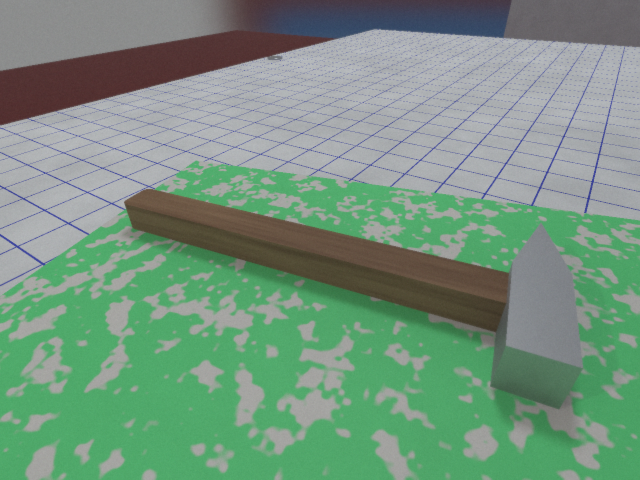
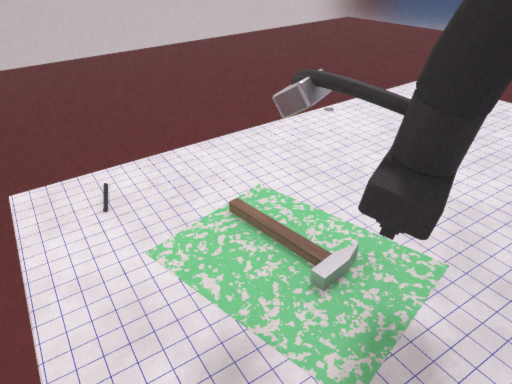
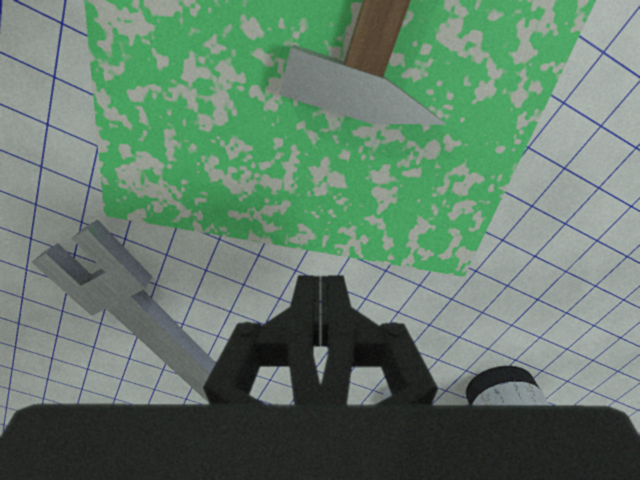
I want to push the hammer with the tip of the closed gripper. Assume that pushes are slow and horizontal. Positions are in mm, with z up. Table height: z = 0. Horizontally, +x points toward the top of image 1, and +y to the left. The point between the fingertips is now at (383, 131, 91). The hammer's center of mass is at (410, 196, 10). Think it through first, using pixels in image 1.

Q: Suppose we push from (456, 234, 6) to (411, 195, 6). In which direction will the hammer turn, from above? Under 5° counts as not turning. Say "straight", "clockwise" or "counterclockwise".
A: Center of mass: (493, 299)
Path: (376, 238) to (491, 305)
Looking along the push, its line passes 1 mm left of the center of mass.
The fingertip meets that side 65° from head-on, so it slides along it, and the force ends up right of the center of mass.
That turns it counterclockwise.
Answer: counterclockwise
